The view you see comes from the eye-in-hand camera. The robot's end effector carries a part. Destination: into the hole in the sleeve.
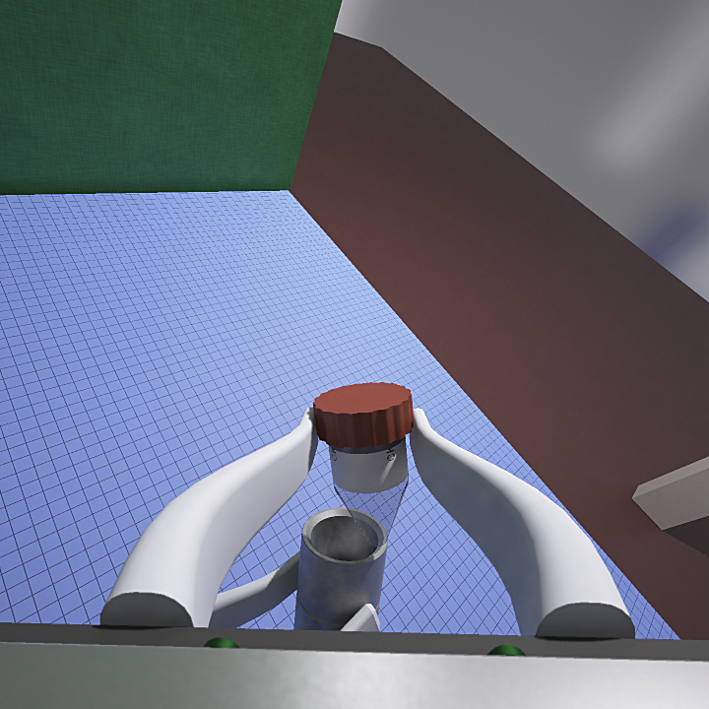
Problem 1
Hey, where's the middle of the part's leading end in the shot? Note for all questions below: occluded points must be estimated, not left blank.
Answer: [377, 540]
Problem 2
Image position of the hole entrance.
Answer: [345, 532]
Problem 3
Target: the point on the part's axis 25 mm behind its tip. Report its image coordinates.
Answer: [371, 480]
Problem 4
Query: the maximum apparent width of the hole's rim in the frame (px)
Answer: 68 px
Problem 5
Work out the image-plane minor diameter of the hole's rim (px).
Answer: 45 px
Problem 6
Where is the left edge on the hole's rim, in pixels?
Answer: [311, 527]
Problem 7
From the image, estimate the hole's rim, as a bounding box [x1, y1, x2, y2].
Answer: [311, 512, 378, 557]
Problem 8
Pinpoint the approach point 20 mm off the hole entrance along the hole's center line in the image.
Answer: [349, 489]
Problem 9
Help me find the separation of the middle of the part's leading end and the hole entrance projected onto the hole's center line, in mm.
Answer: 7.5 mm
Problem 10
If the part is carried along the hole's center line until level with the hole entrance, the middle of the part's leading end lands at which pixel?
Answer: [375, 557]
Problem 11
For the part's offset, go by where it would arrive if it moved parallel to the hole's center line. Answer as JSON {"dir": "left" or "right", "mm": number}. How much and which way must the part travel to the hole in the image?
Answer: {"dir": "left", "mm": 13.1}
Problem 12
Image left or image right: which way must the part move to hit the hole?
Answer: Image left
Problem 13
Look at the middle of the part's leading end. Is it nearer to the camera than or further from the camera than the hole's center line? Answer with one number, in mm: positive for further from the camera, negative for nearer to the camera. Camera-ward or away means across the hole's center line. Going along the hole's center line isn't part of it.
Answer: -11.8
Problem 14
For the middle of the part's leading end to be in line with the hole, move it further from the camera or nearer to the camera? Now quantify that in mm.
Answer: further, 11.8 mm
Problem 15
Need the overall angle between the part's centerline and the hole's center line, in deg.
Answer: 12°
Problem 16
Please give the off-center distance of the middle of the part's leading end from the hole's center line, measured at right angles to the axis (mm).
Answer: 17.6 mm
